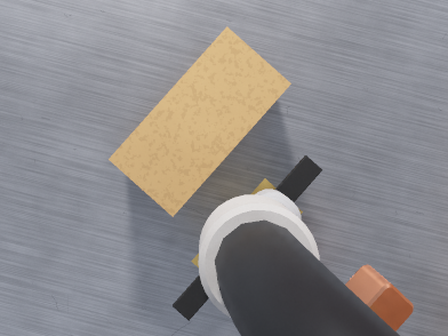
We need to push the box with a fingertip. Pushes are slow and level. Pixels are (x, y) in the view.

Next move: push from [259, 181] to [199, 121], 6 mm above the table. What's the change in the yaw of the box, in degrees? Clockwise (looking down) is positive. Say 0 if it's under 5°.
0
